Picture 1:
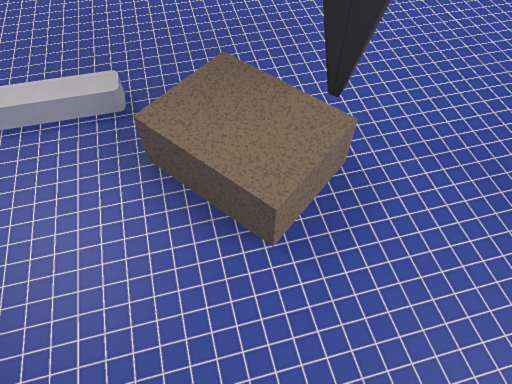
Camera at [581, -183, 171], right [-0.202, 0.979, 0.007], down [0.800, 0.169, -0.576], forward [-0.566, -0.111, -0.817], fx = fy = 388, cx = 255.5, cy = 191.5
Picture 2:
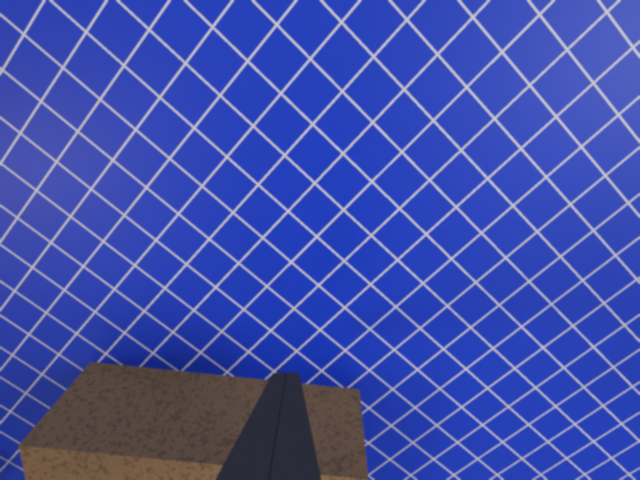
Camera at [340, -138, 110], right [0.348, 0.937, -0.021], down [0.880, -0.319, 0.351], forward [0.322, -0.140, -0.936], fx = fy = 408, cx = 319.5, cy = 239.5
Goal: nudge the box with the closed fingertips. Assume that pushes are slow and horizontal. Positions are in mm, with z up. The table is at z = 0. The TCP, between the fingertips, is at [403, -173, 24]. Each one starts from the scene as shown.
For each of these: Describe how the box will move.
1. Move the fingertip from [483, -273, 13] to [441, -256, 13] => It slides, and turns clockwise by about 20° (seen from above).
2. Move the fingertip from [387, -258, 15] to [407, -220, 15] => It slides, and turns clockwise by about 20° (seen from above).
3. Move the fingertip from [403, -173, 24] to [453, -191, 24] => It slides, and turns clockwise by about 30° (seen from above).
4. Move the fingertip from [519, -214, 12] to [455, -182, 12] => It slides, and turns counterclockwise by about 35° (seen from above).
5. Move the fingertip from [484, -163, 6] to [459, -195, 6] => It slides along with almost no turn.
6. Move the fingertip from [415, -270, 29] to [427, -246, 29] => It slides along with almost no turn.
